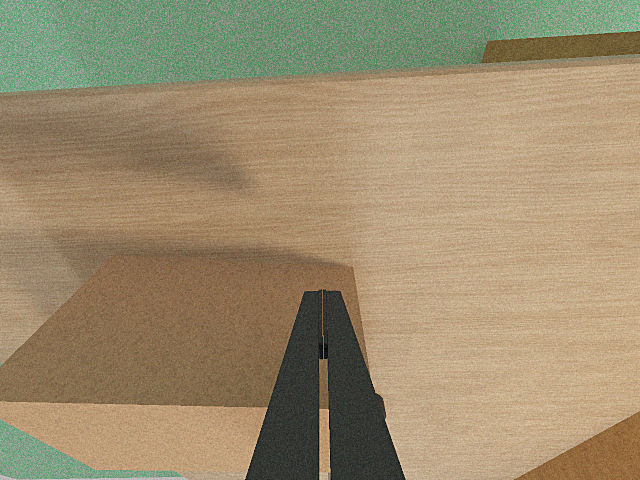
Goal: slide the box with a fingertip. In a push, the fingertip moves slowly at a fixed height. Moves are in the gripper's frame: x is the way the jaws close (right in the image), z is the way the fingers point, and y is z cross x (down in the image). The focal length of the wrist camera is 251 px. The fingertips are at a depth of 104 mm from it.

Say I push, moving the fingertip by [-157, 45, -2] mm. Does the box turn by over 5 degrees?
Yes.
